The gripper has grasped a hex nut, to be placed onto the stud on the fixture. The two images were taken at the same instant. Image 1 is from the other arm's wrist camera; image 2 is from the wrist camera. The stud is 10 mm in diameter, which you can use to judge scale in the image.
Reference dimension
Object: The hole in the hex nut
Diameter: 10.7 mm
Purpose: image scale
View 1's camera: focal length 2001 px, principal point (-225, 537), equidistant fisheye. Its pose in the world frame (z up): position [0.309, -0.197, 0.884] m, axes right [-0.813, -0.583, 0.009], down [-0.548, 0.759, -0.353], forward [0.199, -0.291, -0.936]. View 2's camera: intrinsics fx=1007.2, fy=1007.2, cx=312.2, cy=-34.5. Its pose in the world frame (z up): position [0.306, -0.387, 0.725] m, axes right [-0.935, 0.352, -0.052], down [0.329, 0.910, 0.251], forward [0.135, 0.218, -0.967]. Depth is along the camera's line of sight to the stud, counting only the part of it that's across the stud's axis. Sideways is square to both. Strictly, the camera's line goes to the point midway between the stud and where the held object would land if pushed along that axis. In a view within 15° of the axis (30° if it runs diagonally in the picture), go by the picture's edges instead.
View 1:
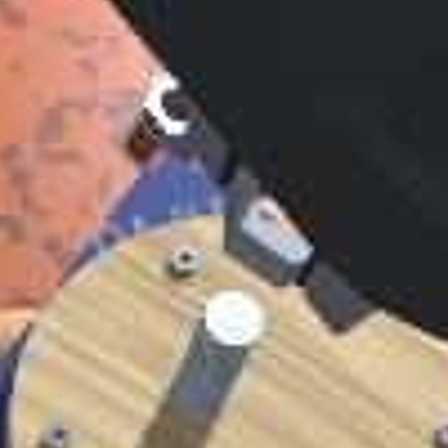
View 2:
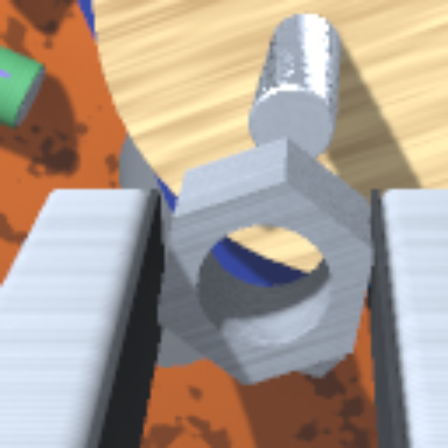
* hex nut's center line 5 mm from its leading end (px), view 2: (266, 262)
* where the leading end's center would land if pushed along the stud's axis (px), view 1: (239, 314)
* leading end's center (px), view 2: (268, 232)
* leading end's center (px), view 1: (278, 231)
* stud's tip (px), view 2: (291, 126)
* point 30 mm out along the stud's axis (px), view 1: (280, 220)
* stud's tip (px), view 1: (233, 318)
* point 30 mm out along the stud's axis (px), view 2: (265, 273)
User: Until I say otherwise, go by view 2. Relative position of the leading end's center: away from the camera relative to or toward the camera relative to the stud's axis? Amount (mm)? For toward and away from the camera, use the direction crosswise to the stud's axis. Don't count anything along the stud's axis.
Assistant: toward, 1.1 mm
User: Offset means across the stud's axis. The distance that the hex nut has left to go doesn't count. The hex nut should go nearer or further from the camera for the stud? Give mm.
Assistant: Further, 1.1 mm.
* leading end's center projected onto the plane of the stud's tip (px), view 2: (290, 116)
